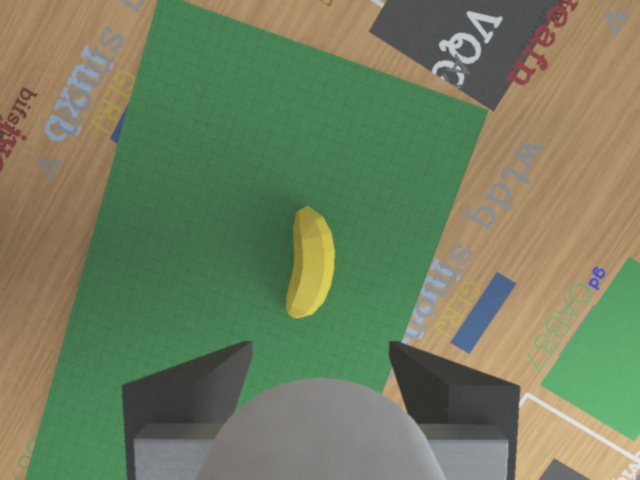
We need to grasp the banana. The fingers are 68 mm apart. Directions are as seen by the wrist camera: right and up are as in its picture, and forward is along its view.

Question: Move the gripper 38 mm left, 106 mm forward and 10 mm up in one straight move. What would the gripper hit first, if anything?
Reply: The banana

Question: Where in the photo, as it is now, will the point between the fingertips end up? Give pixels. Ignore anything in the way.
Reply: [278, 289]

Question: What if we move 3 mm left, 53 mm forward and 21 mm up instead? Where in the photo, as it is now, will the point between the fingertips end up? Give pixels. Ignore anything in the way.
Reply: [316, 286]

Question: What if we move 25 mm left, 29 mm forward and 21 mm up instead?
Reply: [279, 294]
